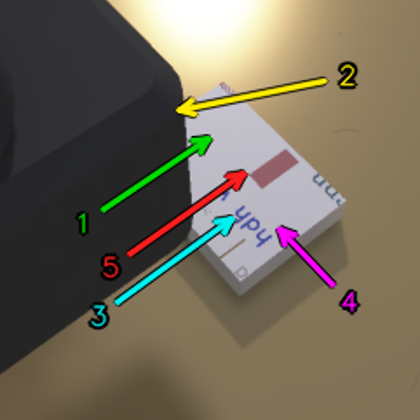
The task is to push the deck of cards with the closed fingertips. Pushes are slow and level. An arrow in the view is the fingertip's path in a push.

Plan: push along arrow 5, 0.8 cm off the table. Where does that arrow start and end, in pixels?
From [129, 254] to [243, 174]

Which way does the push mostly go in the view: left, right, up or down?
right

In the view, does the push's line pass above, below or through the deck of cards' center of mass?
Through it

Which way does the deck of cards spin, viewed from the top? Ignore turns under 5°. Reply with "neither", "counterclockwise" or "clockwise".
neither
